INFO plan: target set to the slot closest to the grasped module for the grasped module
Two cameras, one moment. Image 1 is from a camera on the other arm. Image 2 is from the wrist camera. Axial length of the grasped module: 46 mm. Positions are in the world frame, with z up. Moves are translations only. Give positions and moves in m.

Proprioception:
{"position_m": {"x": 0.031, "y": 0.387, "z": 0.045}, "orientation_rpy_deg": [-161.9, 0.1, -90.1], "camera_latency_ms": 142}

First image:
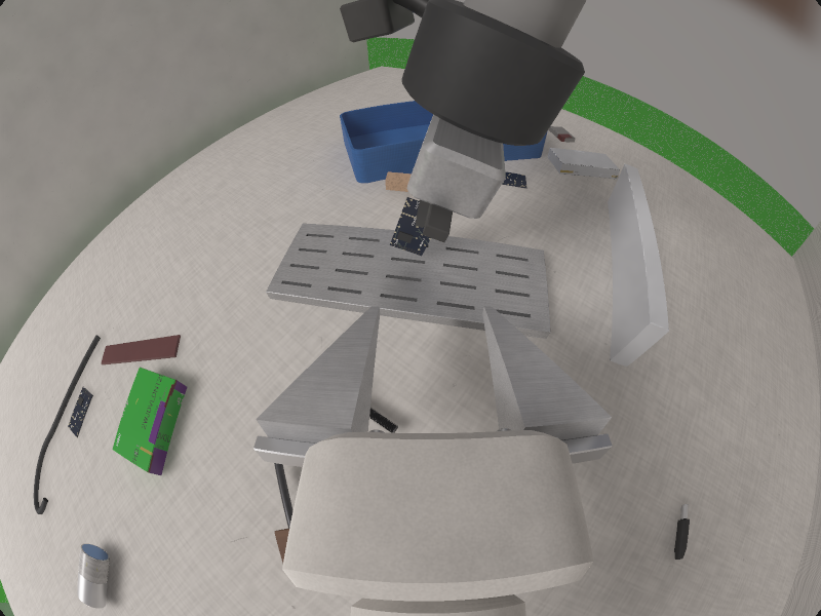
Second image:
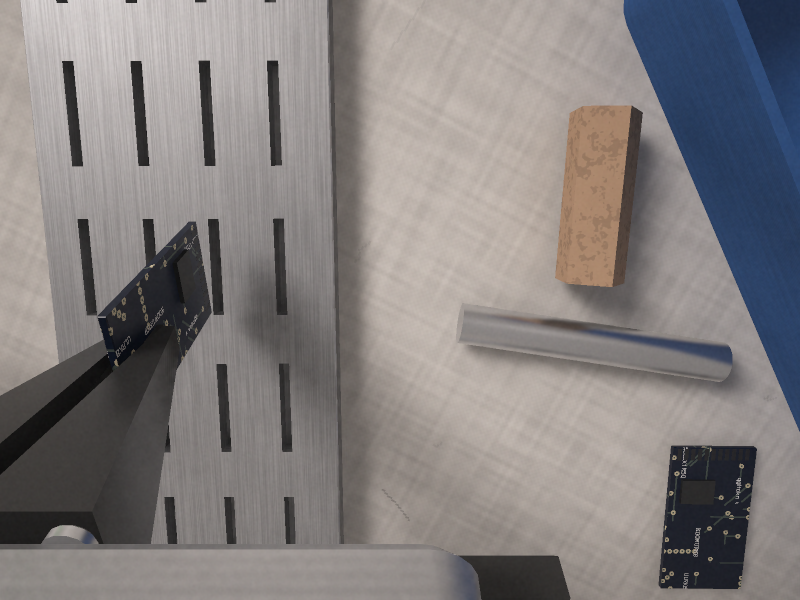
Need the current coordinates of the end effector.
{"x": 0.031, "y": 0.387, "z": 0.045}

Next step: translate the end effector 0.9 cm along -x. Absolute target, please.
{"x": 0.022, "y": 0.387, "z": 0.045}
